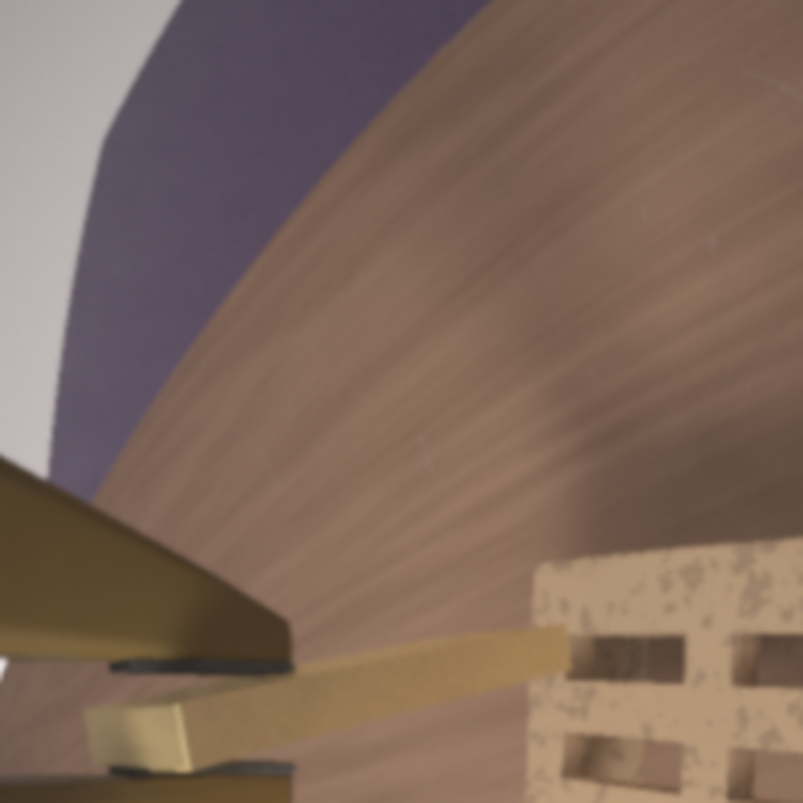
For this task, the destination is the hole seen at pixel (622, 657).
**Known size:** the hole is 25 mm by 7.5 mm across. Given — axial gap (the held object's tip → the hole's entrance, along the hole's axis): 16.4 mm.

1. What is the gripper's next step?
Swing the held object's rear end 10° toward the top of the picture and 11° to the far side, pivoting on its leading end. Turn it 3° clockwise, as seen from its rear end. Move the held object 7.5 mm to the near side. Then slide it straight in.

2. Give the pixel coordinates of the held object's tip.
(504, 652)

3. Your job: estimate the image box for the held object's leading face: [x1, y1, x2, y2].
[443, 624, 572, 677]

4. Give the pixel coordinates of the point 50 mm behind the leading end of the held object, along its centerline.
(197, 721)

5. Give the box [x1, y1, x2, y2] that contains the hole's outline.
[565, 631, 687, 684]

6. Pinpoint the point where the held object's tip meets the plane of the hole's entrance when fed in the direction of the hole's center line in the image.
(587, 657)

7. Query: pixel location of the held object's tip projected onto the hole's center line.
(538, 651)
